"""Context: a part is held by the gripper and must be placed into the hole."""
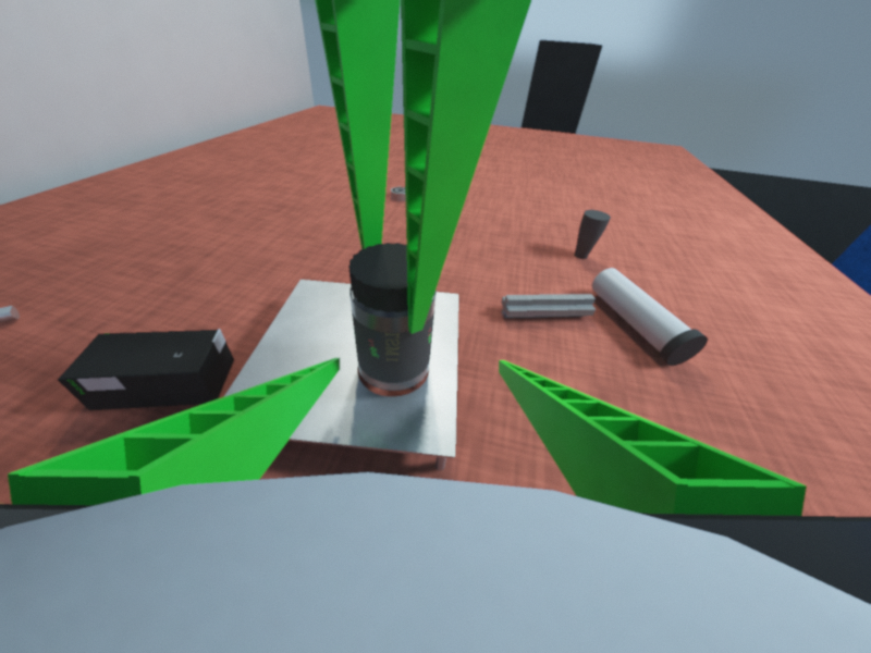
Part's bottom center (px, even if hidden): (394, 363)
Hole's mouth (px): (393, 366)
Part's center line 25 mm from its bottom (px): (393, 331)
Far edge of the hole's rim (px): (393, 341)
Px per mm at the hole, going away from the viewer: 1.3
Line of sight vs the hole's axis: 41°
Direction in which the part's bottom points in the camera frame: [-0.05, 0.75, 0.66]
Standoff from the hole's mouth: 3.2 mm
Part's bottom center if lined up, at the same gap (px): (393, 363)
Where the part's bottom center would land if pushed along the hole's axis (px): (394, 367)
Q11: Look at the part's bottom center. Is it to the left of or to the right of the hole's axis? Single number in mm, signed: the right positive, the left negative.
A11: +0.3
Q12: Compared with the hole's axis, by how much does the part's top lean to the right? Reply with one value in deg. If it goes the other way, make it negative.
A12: 0
